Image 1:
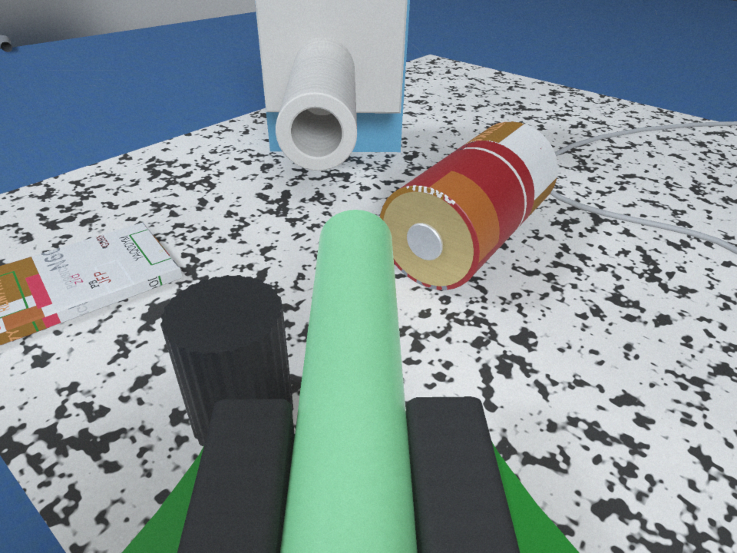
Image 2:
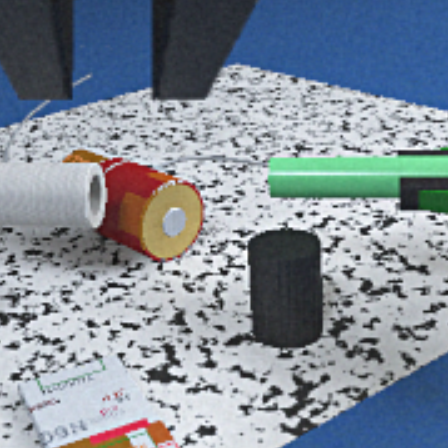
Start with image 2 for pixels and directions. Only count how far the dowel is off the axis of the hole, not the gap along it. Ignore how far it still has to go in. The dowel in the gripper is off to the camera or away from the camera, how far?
Away from the camera, 8.5 mm.
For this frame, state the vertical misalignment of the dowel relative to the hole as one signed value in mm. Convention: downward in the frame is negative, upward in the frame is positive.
+6.6 mm
